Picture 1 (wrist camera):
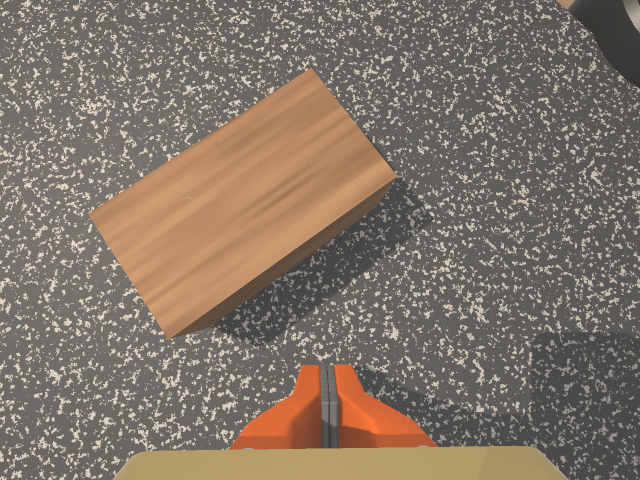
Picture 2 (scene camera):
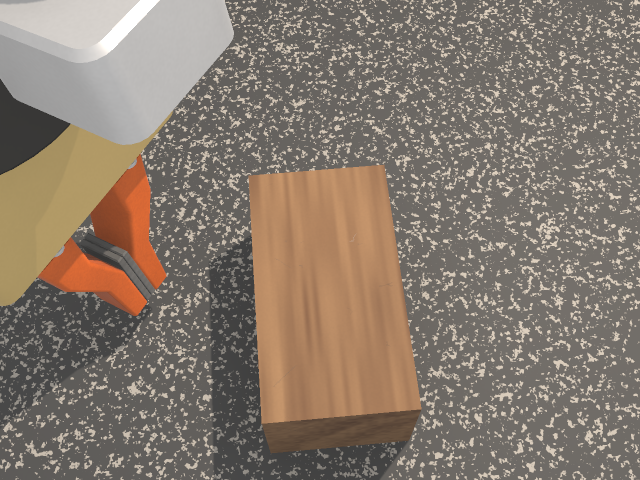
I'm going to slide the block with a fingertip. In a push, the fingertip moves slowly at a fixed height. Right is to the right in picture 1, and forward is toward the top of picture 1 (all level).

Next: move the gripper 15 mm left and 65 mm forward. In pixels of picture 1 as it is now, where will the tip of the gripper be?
(288, 216)

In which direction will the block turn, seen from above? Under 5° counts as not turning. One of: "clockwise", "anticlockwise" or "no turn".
anticlockwise

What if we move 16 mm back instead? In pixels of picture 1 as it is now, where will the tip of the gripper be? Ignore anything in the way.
(327, 436)

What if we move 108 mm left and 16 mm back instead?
(25, 436)

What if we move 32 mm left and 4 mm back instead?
(239, 400)

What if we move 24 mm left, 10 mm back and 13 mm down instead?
(265, 406)
